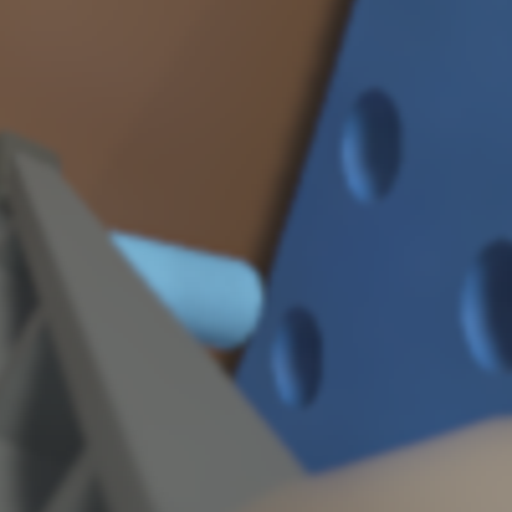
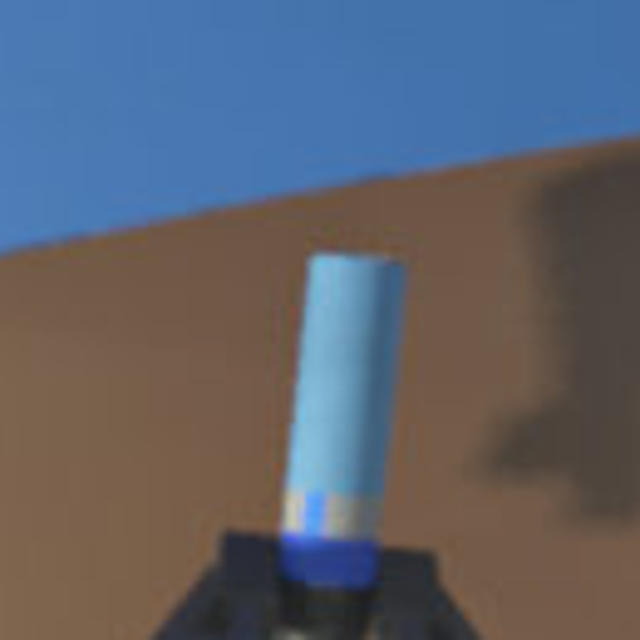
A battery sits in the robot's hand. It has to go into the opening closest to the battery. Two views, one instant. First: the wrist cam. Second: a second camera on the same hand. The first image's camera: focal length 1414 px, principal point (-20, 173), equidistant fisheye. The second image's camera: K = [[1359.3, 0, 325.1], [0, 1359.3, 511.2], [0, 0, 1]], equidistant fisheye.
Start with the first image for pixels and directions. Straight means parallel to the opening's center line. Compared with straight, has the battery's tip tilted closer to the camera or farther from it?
Farther from the camera.
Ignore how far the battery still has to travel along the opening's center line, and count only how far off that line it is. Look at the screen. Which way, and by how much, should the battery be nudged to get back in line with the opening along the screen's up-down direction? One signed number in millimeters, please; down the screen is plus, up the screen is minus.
+6.5 mm
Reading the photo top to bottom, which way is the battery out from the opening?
Toward the top
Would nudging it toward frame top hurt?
Yes
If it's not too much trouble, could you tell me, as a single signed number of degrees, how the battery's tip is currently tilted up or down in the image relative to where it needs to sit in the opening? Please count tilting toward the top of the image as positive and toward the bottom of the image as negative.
-8°
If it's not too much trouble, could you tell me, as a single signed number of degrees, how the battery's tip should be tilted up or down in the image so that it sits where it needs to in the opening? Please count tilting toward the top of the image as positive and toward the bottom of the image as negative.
+8°
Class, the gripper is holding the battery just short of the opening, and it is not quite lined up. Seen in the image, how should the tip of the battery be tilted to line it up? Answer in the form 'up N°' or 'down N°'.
up 8°
